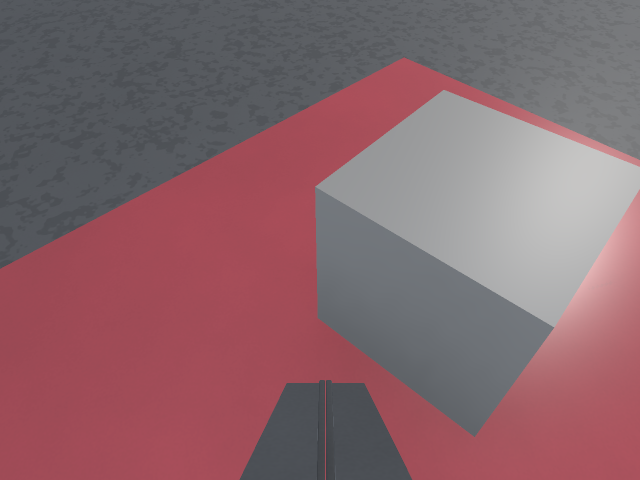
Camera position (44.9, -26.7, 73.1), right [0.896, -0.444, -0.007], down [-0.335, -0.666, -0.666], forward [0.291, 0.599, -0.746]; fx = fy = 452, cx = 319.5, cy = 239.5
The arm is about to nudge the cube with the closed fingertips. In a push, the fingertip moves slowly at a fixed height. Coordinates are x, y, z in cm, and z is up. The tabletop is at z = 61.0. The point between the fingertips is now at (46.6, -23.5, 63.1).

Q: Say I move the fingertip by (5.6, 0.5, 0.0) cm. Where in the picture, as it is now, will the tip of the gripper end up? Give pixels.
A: (508, 302)

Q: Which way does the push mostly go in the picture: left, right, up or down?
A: right

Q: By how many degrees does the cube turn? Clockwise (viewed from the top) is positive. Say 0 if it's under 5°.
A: -41
